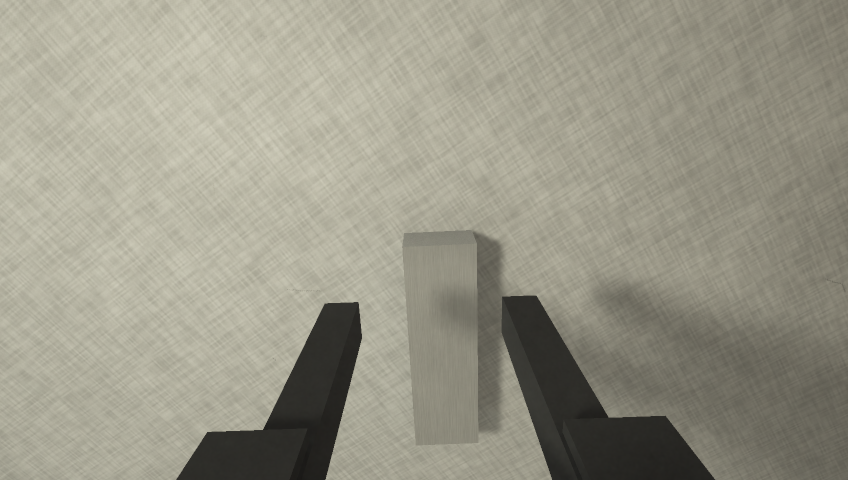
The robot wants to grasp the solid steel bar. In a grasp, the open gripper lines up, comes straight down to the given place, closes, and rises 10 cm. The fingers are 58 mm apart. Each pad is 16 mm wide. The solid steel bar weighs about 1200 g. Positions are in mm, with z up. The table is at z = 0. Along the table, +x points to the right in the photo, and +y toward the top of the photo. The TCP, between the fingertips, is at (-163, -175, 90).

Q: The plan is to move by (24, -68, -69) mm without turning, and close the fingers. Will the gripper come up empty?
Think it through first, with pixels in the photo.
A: Open fingertips: (419, 360) and (512, 356)
Their height above the table: 21 mm
Way in: a finger hits the solid steel bar at (418, 374).
Answer: Yes.

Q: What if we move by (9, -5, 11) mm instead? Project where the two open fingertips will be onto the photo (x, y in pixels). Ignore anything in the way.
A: (380, 344) and (529, 338)

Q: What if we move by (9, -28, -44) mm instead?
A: (391, 323) and (499, 319)

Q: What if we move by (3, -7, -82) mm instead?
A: (385, 261) and (480, 257)

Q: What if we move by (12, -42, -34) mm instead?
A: (396, 357) and (507, 352)

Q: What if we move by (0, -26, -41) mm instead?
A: (374, 323) and (484, 319)

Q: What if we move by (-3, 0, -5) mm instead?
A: (355, 312) and (491, 307)
